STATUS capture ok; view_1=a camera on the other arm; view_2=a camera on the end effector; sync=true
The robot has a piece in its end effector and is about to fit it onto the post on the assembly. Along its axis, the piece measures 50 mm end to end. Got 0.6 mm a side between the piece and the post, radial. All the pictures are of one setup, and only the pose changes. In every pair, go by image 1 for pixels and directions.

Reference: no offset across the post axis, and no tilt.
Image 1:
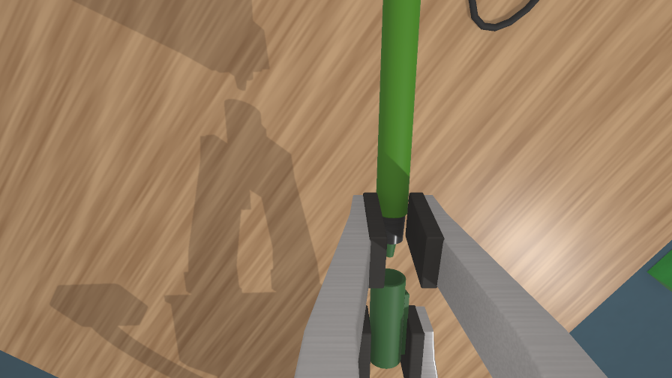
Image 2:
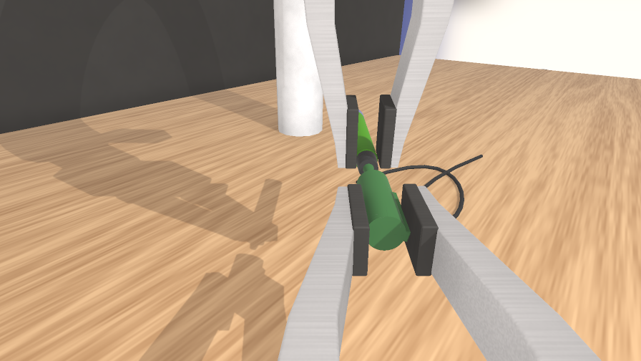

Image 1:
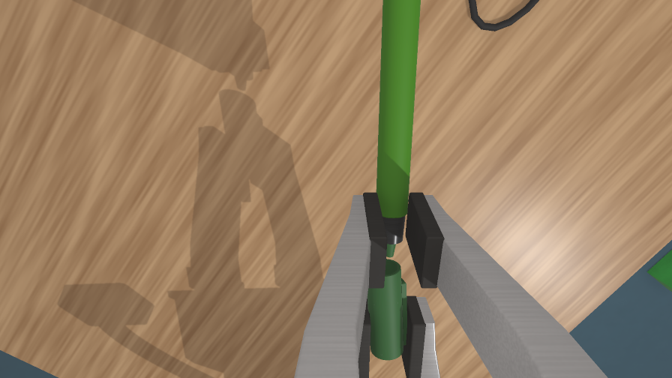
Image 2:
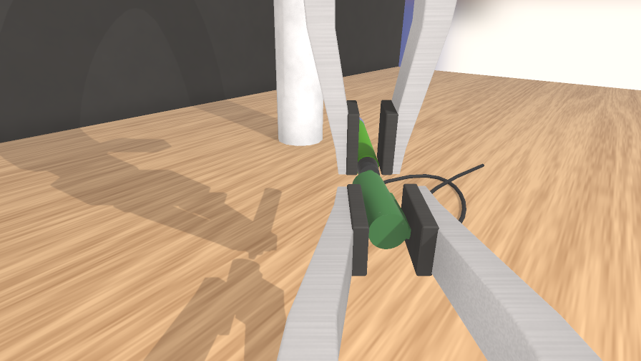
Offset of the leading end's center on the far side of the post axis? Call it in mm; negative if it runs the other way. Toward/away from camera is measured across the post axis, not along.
-0.6

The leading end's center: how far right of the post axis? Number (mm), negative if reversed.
-2.8

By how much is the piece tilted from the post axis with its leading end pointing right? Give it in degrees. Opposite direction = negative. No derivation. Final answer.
-5

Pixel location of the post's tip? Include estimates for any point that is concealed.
[389, 255]

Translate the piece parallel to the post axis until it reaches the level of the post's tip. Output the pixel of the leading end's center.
[383, 255]

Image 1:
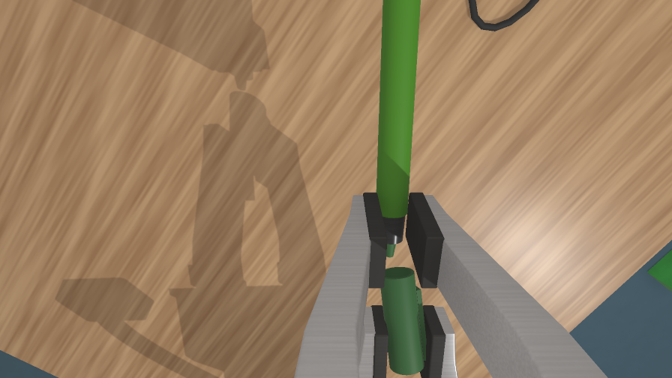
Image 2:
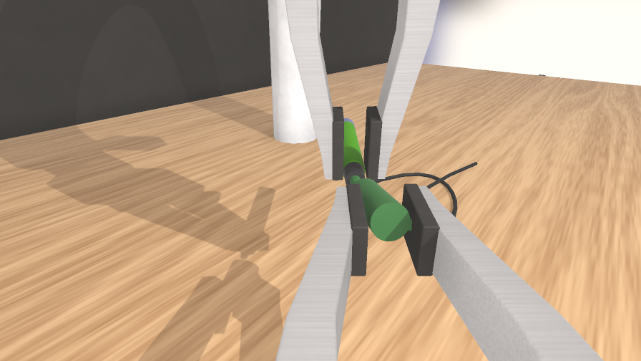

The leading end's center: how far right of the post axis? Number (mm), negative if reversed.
+4.0

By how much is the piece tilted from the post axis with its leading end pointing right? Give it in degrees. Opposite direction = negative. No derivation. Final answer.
-9

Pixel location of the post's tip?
[389, 255]

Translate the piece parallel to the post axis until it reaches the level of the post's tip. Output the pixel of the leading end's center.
[397, 255]

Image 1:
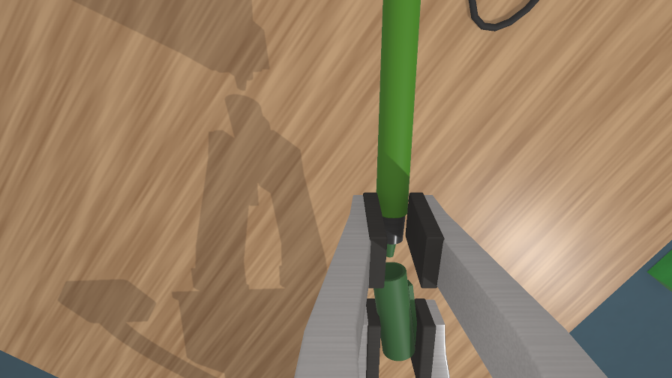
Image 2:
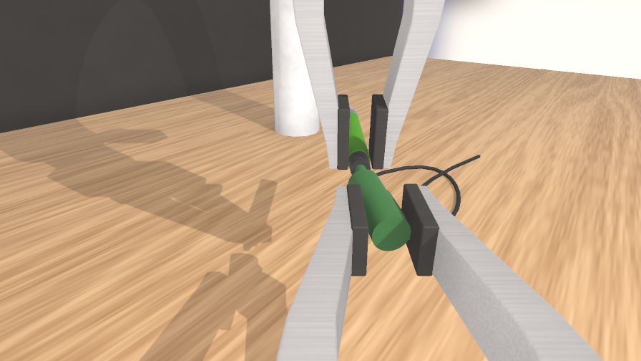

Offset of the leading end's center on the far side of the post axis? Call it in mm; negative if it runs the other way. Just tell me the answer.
+0.4

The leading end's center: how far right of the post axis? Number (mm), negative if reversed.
0.0

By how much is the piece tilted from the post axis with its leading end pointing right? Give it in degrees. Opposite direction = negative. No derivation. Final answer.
-9

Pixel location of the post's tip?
[389, 255]

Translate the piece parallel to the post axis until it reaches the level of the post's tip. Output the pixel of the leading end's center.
[389, 255]

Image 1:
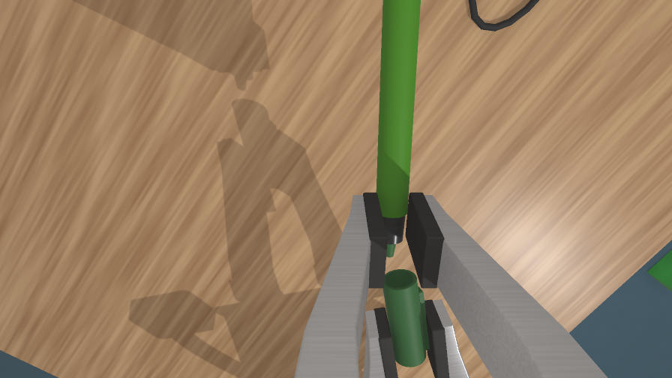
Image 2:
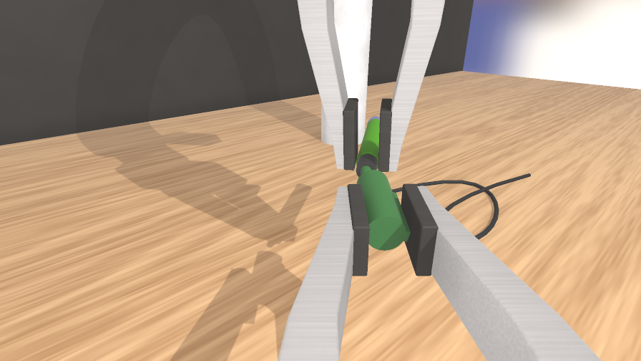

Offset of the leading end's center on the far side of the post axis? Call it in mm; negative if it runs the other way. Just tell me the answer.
0.0

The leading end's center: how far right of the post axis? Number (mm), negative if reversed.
+5.4

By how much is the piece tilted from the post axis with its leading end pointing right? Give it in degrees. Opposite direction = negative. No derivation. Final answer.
-10

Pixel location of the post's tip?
[389, 255]

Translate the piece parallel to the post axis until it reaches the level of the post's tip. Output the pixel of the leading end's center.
[400, 256]
